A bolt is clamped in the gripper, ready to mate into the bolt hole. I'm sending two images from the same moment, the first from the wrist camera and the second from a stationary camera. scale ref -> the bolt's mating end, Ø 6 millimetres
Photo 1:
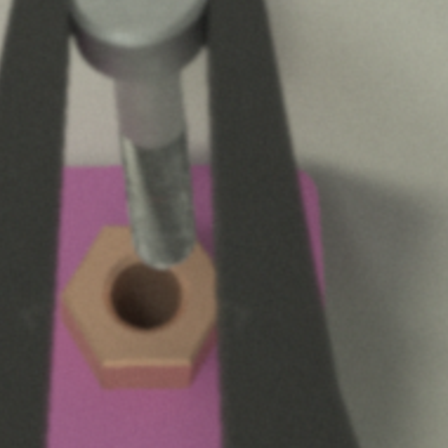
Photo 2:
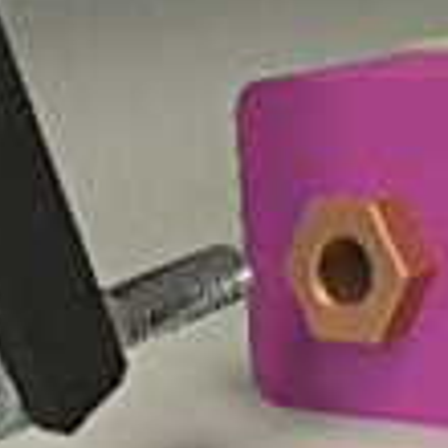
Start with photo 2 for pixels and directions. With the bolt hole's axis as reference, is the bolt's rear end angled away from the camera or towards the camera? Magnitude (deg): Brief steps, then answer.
Tip at [229, 272]
30 mm back along its center line: [29, 355]
If it were straight, that would be at [9, 332]
The difference has a component of 11.7 px towards the camera
At about 7.46 px/mm, that's 11.7 / 7.46 = 1.6 mm
Its rear end leans asin(1.6 / 30) = 3° that way, so its tip points away from the camera
=> 3° towards
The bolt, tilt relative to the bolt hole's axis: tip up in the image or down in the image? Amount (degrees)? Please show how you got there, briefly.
Tip at [229, 272]
30 mm back along its center line: [29, 355]
If it were straight, that would be at [9, 332]
The difference has a component of 27.6 px down in the image
At about 11.52 px/mm, that's 27.6 / 11.52 = 2.4 mm
Its rear end leans asin(2.4 / 30) = 5° that way, so its tip points up in the image
=> 5° up
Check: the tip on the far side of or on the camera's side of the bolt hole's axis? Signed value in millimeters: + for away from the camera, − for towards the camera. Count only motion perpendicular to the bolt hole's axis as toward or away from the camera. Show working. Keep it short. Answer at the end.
Photo 2: tip at [229, 272], bolt hole at [340, 273]
Photo 1: tip at [164, 240], bolt hole at [146, 291]
Let g be the gap along the axis, d the offset away from photo 2's camera, and s the offset downward in photo 2
s ≈ -3.1 mm
In photo 2 it looks 10.5 mm out along the axis: 0.63 g + 0.77 d + 0.01 s = 10.5
In photo 1 it looks 1.6 mm across the axis (right is positive): 0.96 d - 0.28 s = 1.6
Solving: g = 15.8 mm, d = 0.8 mm
=> 0.8
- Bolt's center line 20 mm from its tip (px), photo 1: [151, 115]
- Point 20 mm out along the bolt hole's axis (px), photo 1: [148, 189]
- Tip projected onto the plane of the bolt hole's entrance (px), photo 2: [327, 244]
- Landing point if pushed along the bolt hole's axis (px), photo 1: [162, 318]
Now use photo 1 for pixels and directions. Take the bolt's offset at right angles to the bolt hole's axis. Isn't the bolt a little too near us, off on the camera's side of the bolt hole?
Yes
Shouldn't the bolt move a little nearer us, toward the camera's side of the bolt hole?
No
